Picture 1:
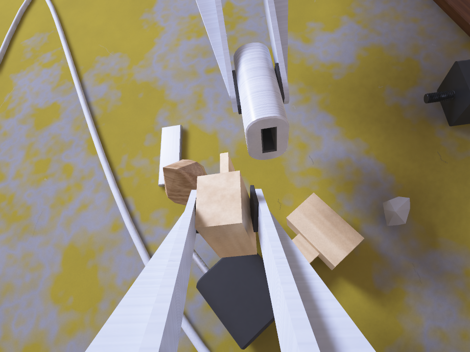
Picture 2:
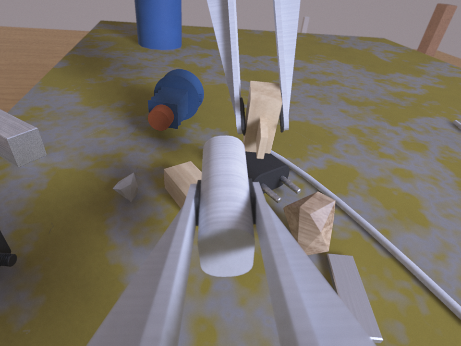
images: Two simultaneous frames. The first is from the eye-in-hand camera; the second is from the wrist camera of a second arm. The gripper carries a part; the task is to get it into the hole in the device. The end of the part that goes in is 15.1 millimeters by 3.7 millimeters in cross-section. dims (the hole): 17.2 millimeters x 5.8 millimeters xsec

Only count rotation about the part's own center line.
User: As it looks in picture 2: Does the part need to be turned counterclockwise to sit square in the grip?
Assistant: yes

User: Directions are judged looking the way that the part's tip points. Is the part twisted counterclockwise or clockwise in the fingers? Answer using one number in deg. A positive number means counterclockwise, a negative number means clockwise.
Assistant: 12.8

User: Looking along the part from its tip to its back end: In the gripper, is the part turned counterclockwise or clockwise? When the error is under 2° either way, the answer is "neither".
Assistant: clockwise

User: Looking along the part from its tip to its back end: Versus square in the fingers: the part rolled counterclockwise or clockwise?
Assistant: clockwise
